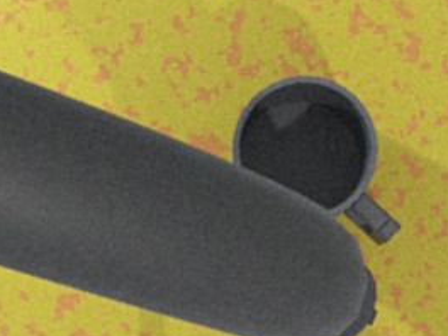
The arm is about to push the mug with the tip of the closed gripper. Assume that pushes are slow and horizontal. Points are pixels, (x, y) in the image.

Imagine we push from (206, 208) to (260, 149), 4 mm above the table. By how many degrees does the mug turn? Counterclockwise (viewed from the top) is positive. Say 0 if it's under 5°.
-21
